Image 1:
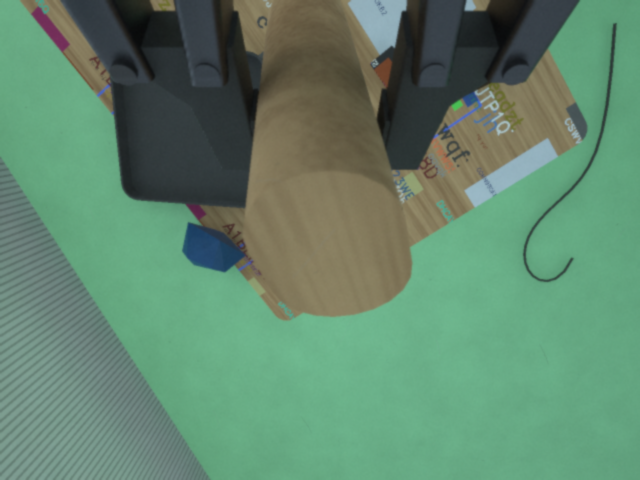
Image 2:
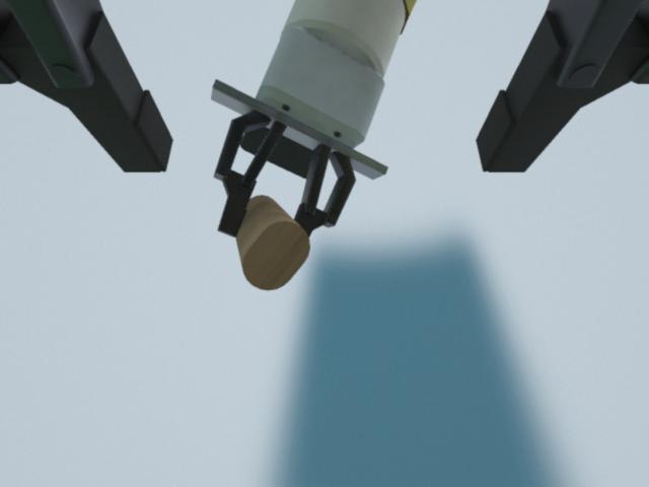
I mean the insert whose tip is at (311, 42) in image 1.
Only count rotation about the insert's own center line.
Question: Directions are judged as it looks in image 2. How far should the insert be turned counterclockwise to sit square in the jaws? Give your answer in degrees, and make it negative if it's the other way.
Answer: 15.1
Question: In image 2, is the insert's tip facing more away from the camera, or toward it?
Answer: toward
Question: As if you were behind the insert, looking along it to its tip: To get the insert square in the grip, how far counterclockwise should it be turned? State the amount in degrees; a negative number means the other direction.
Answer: -15.1
